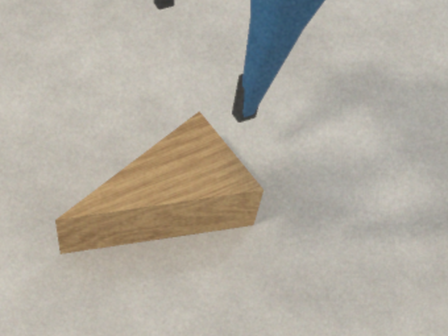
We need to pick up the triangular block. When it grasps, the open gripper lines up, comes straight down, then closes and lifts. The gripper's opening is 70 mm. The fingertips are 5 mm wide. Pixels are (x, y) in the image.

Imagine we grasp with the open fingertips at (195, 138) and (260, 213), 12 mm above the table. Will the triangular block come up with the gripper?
No
